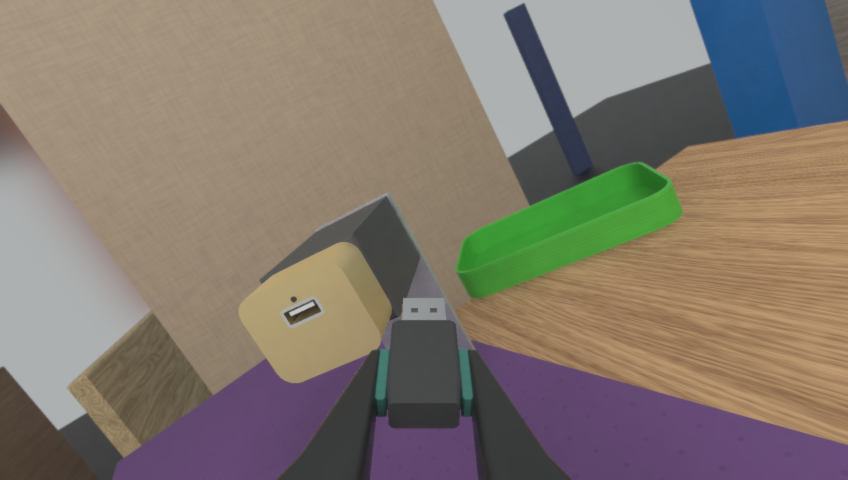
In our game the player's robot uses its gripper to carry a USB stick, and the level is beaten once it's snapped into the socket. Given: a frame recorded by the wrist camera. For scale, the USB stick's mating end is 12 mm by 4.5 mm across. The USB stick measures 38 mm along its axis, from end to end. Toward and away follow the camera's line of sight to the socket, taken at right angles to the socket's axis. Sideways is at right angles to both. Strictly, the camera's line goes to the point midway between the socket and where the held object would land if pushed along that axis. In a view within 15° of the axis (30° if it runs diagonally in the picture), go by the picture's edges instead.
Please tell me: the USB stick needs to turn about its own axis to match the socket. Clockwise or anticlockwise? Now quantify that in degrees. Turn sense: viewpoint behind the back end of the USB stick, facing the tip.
anticlockwise, 29°

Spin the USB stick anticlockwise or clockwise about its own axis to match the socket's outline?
anticlockwise

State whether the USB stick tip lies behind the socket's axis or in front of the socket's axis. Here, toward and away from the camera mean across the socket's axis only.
in front

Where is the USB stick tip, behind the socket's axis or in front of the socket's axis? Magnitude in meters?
in front, 0.0286 m

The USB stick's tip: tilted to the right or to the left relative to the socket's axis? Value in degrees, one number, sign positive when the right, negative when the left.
-11

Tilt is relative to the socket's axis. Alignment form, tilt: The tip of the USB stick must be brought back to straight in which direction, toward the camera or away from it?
The tip must be brought back 9° away from the camera.
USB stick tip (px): (424, 303)
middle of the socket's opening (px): (302, 312)
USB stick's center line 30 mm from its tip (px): (424, 385)
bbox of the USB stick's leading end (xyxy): [403, 297, 444, 309]
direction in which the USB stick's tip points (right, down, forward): [0.00, -0.51, 0.86]
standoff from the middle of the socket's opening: 0.0103 m
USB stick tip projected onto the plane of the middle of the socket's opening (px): (427, 289)
